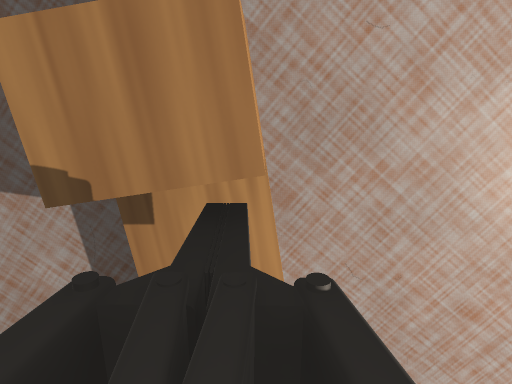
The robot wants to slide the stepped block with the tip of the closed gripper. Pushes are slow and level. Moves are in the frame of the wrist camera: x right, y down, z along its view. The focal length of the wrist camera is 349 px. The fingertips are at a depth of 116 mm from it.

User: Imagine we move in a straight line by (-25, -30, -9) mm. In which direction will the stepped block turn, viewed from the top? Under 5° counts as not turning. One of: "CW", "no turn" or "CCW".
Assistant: no turn
